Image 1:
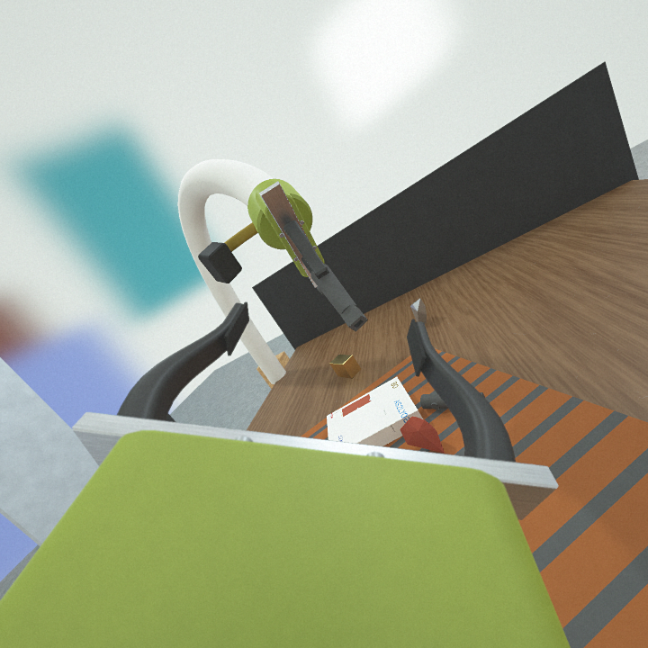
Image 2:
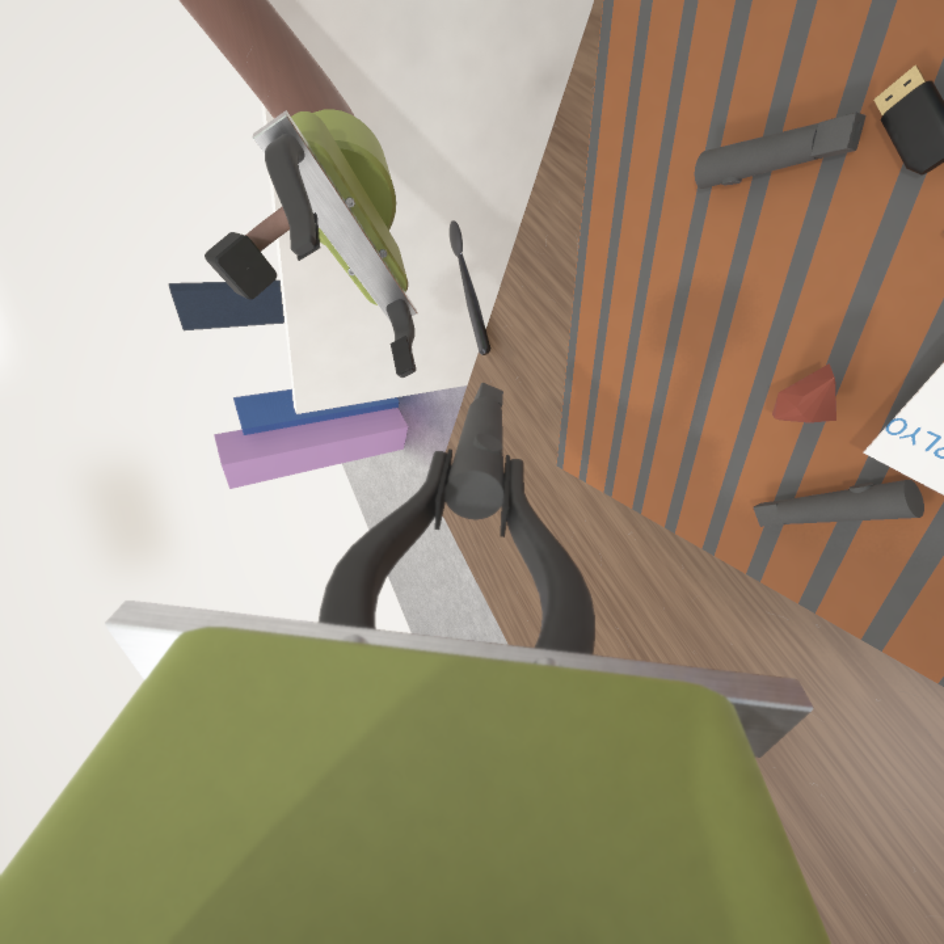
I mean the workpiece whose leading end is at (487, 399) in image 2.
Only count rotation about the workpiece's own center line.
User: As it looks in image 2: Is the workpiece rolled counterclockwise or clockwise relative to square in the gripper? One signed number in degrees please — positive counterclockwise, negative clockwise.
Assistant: -18
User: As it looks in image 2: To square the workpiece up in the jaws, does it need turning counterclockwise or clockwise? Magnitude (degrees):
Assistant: counterclockwise, 18 degrees
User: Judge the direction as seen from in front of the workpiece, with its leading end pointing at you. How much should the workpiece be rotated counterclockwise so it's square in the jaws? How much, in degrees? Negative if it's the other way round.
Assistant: -18
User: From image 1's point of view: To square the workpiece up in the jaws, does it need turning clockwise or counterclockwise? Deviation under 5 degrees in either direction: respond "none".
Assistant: clockwise
